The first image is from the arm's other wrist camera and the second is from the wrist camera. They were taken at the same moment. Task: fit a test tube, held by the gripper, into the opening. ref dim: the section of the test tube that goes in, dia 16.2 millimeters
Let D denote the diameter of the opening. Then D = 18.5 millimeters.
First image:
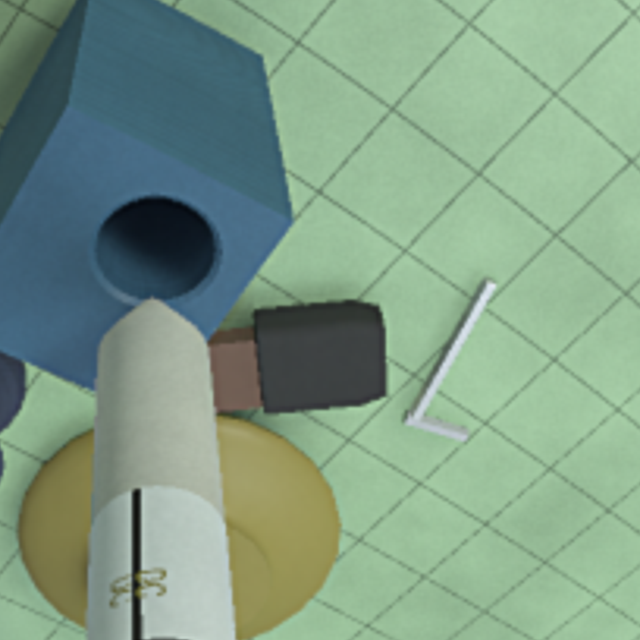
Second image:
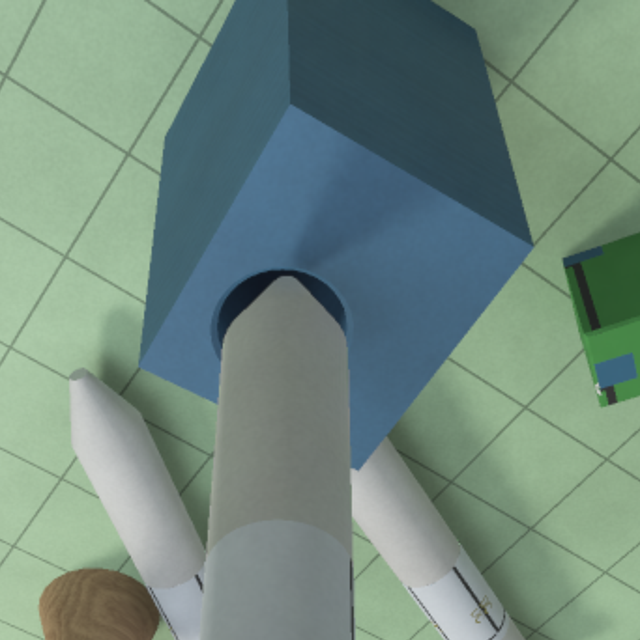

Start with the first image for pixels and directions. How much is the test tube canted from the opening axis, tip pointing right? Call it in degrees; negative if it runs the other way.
-1
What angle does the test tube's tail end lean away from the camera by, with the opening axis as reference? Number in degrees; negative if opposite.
-3
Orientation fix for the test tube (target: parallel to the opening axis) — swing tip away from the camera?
No
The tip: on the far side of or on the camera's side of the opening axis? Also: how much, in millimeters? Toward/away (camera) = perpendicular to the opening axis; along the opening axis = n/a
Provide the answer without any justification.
Far side, 8.5 mm
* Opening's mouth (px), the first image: (155, 253)
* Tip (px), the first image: (152, 309)
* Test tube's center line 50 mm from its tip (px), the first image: (157, 515)
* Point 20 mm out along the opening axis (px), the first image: (153, 323)
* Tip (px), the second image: (286, 289)
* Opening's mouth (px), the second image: (282, 332)
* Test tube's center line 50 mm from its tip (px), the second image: (279, 545)
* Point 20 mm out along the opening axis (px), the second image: (283, 416)
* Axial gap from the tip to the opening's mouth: 2.9 mm
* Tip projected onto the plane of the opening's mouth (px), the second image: (286, 277)
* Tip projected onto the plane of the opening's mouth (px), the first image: (152, 299)
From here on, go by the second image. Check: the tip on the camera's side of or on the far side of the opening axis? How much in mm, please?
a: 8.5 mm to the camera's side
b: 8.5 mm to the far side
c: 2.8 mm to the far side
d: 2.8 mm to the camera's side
a
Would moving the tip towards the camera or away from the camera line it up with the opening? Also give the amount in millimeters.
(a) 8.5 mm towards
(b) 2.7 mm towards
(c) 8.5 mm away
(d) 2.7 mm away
c
